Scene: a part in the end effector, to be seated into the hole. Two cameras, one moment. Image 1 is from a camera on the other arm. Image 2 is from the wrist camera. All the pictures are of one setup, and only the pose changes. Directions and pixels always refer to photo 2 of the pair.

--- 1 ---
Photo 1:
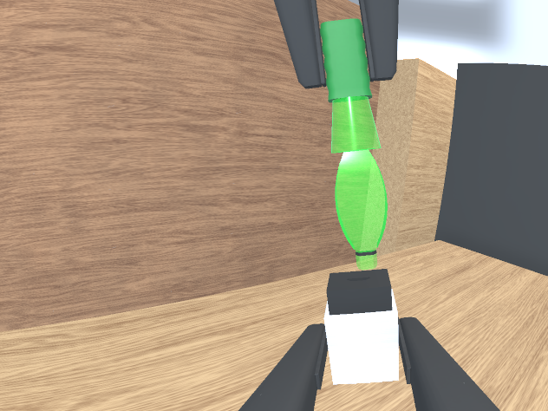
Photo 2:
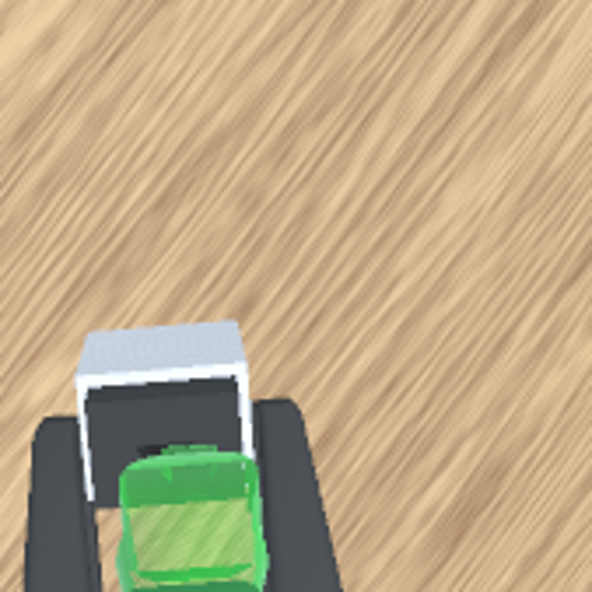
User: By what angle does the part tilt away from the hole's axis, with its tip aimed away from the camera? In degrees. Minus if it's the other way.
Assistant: 0
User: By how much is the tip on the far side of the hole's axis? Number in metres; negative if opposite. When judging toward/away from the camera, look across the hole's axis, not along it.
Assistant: -0.0011
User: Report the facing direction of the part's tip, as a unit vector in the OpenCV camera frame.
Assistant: [0.08, -0.18, 0.98]

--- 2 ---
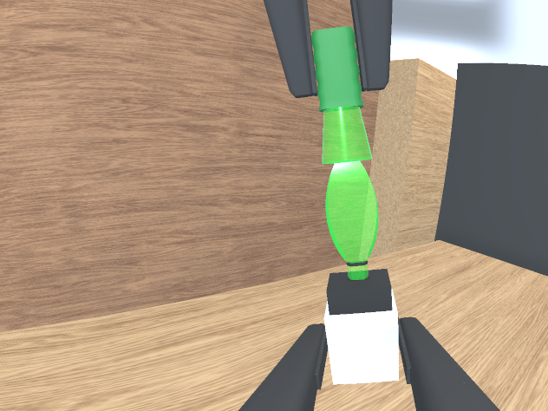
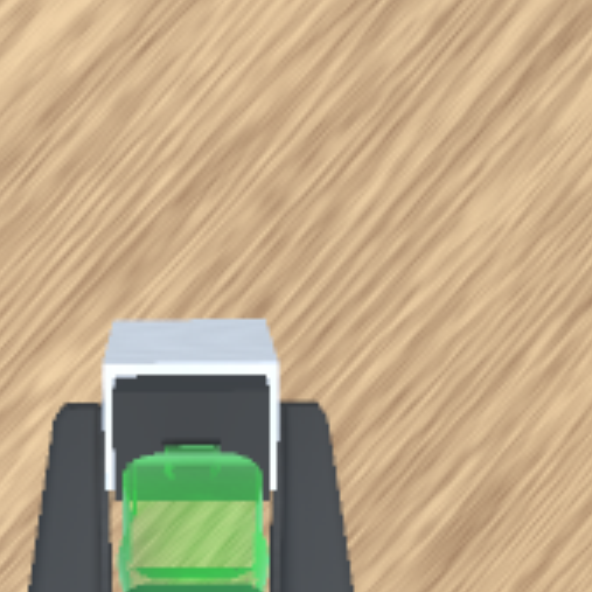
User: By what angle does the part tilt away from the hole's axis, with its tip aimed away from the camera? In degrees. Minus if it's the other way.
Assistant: 0
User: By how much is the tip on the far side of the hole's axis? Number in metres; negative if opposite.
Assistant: +0.0003
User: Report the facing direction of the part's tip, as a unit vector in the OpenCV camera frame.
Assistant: [0.08, -0.18, 0.98]
